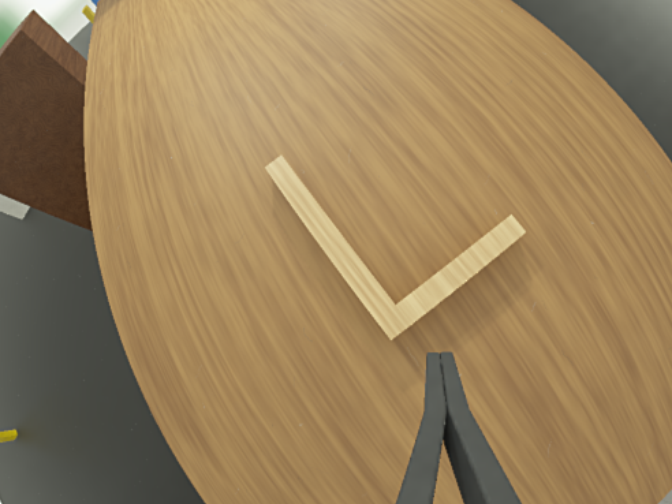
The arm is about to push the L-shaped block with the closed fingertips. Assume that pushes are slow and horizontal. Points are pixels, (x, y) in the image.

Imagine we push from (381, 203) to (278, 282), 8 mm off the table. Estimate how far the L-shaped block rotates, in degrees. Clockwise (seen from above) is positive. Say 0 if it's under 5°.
-23
